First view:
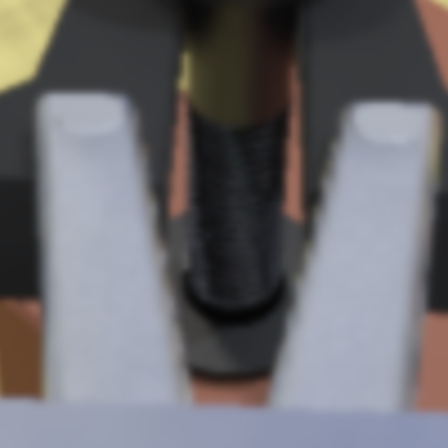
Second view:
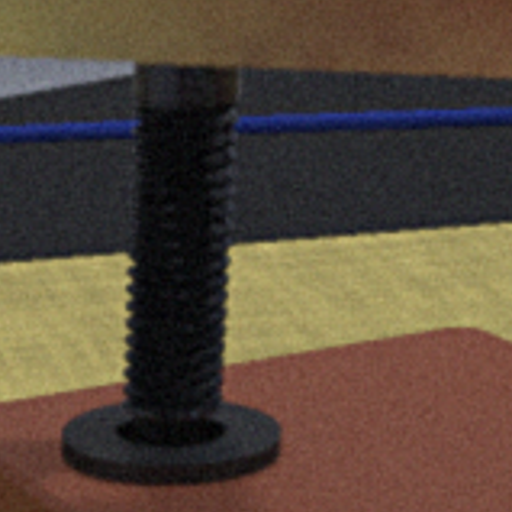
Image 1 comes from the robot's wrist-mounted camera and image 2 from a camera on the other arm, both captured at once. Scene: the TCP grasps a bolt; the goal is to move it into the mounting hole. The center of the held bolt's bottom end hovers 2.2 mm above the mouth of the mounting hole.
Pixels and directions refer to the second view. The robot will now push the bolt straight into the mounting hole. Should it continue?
Yes. It's lined up and straight, so guide it straight in.
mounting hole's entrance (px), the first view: [233, 283]
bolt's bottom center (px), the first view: [233, 270]
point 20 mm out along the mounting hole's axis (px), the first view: [236, 162]
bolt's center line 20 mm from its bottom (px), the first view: [237, 146]
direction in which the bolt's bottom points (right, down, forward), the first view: [-0.01, 0.70, 0.72]
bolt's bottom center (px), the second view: [171, 407]
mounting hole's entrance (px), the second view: [170, 430]
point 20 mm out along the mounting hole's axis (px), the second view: [179, 220]
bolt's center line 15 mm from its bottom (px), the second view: [179, 250]
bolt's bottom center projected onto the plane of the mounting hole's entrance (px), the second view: [170, 430]
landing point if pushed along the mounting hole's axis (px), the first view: [233, 282]
